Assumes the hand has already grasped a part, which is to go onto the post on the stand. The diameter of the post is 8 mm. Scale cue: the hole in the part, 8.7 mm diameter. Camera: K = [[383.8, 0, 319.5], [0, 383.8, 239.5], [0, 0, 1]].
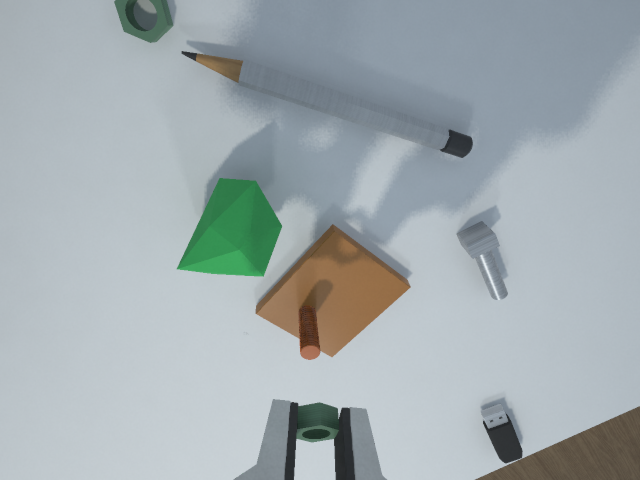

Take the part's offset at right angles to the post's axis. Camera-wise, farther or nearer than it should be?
Nearer
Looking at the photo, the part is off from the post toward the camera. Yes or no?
Yes
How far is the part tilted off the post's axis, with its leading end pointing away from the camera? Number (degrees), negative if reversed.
-15
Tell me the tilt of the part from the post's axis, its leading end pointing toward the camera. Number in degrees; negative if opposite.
15
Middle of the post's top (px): (310, 353)
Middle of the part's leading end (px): (315, 411)
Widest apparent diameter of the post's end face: 20 px
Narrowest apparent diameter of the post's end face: 15 px
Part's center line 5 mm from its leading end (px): (316, 428)
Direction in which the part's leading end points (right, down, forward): [-0.04, -0.70, 0.71]
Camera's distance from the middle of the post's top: 15.3 cm
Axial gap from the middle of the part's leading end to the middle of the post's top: 27.2 mm
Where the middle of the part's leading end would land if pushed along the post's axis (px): (310, 348)
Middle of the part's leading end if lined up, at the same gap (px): (315, 416)
